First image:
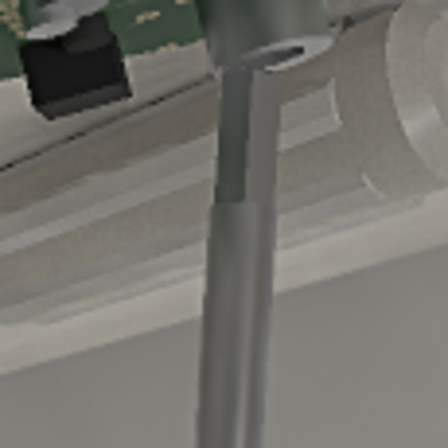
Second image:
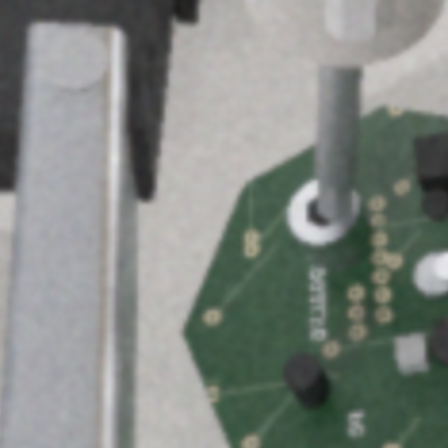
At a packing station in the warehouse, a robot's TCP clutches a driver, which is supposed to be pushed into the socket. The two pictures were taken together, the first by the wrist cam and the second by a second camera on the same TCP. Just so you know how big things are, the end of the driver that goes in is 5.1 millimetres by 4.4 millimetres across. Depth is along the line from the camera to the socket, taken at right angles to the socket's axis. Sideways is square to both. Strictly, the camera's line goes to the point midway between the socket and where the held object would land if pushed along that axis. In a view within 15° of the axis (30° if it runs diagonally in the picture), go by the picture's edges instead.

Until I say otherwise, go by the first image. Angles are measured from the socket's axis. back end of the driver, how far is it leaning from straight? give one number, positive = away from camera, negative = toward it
-7.9°
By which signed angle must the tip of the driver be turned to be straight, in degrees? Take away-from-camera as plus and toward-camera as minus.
-7.9°
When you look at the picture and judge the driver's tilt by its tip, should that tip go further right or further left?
The tip should go further left.
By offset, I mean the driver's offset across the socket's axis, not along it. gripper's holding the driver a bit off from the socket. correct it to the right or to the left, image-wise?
to the right
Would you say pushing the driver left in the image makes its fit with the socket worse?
Yes
